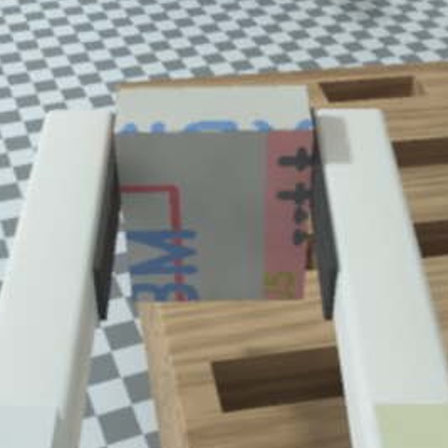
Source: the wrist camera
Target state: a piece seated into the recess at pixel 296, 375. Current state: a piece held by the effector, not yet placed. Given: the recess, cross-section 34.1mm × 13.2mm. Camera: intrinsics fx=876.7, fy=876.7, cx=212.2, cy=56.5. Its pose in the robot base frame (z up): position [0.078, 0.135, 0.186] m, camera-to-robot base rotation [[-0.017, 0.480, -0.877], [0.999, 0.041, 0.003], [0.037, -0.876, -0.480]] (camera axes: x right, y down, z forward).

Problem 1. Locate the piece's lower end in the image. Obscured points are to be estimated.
x=217, y=277
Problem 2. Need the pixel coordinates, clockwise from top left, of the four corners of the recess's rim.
x=209, y=361, x=363, y=341, x=385, y=390, x=222, y=413
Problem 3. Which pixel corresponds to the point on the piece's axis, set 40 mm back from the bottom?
x=213, y=120
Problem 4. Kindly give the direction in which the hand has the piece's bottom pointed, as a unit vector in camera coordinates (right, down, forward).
[0.02, 0.82, 0.57]
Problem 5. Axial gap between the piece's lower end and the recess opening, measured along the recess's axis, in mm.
22.1 mm
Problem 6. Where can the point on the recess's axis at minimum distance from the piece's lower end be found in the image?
x=305, y=296
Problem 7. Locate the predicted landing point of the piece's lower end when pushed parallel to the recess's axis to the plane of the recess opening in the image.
x=213, y=356
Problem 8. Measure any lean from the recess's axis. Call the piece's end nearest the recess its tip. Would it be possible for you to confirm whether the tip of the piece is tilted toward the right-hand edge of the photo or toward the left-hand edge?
It is tilted toward the right-hand edge.
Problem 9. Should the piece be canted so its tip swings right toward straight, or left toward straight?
Left
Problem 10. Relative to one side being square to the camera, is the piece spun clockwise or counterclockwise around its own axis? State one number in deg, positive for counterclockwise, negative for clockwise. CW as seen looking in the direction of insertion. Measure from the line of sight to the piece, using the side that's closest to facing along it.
-0.8
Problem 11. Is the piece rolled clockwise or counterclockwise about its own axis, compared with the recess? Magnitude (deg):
clockwise, 11.1°
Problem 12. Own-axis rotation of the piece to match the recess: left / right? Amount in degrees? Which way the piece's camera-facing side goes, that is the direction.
right, 11.1°
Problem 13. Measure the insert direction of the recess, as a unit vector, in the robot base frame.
[0.00, 0.00, -1.00]
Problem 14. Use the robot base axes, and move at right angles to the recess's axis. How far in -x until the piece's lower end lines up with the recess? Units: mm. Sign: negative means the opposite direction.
-4.3
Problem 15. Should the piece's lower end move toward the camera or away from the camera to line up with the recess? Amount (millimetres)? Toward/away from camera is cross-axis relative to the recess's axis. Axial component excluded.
toward, 2.8 mm
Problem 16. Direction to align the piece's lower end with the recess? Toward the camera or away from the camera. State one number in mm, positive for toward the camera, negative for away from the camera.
2.8
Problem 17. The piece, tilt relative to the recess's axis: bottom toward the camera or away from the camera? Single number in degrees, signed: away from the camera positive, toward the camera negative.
6.1
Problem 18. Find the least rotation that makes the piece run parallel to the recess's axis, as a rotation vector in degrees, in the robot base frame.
[-3, -6, 0]
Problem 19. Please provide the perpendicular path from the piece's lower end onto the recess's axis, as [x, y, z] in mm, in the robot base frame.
[4.3, 17.2, 0.0]
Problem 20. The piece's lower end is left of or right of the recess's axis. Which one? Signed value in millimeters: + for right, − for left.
-17.6
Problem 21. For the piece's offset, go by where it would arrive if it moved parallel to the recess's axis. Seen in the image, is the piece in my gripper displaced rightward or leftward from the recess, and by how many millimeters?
Leftward, 17.6 mm
